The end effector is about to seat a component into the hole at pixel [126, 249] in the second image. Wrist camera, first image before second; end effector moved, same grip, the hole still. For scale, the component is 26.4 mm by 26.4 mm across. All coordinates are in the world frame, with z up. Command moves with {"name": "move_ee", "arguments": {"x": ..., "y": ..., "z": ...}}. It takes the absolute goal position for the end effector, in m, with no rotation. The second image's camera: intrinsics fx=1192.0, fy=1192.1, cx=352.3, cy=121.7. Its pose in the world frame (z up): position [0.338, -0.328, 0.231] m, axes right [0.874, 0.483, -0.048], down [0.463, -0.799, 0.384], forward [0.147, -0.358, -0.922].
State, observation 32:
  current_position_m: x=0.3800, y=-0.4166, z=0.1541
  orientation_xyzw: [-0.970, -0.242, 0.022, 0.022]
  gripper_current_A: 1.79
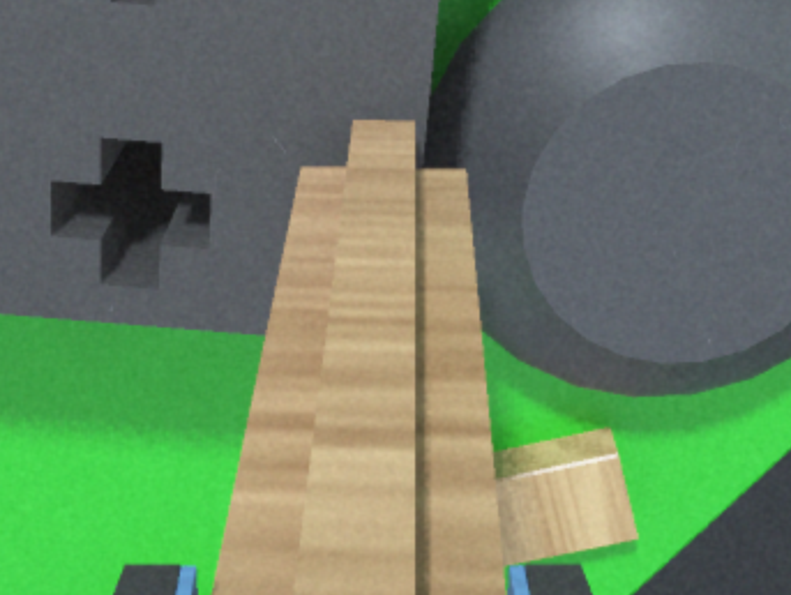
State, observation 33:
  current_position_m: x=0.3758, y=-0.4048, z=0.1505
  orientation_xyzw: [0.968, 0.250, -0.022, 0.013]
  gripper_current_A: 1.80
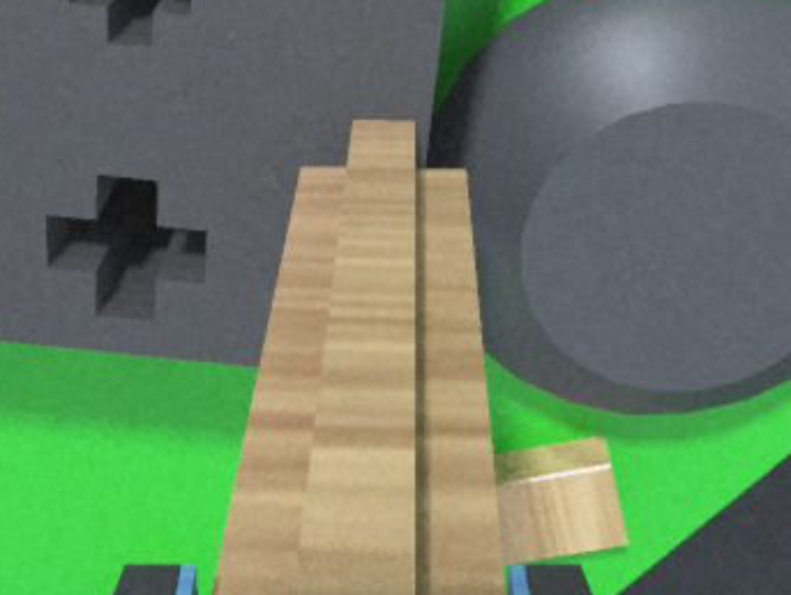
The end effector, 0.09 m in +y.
{"name": "move_ee", "arguments": {"x": 0.3758, "y": -0.3148, "z": 0.1505}}
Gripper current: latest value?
1.80 A
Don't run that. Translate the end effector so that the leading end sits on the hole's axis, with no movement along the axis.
{"name": "move_ee", "arguments": {"x": 0.3437, "y": -0.4352, "z": 0.1505}}
